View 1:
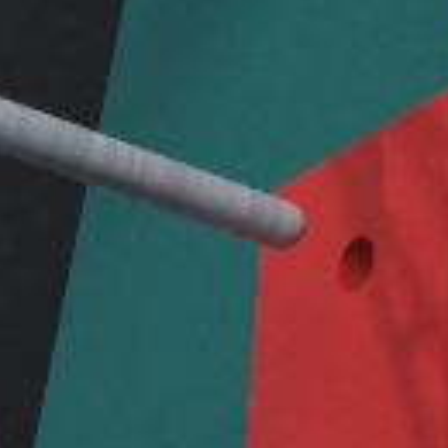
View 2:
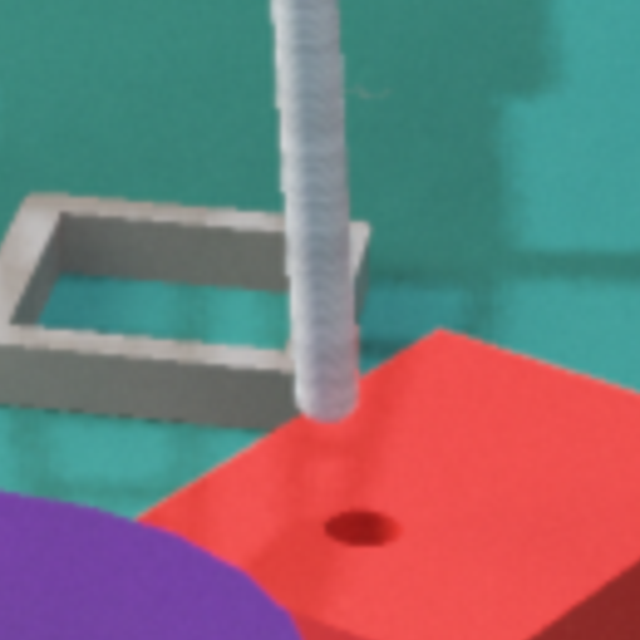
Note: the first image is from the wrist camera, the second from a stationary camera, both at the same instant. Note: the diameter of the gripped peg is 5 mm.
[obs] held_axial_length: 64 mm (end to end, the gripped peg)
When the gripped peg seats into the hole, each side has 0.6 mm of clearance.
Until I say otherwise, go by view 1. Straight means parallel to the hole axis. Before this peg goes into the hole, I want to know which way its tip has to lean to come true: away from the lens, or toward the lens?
Toward the lens
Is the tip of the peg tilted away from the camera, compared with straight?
Yes
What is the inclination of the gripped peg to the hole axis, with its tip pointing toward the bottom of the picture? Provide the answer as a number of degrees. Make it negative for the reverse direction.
4
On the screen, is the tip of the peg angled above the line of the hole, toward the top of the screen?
No
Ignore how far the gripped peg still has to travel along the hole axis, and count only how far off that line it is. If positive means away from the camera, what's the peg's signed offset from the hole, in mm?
-3 mm
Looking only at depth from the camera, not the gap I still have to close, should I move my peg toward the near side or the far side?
Toward the far side.
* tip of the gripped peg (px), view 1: (300, 232)
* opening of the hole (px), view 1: (355, 264)
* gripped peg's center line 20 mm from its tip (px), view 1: (125, 169)
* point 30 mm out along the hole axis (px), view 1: (90, 189)
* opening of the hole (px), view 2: (363, 528)
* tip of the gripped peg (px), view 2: (329, 420)
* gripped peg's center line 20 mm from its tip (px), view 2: (316, 186)
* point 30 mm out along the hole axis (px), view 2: (371, 177)
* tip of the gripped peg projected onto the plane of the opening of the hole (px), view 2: (327, 517)
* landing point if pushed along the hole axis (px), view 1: (374, 253)
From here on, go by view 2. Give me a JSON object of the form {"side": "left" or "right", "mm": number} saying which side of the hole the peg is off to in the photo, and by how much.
{"side": "left", "mm": 3}
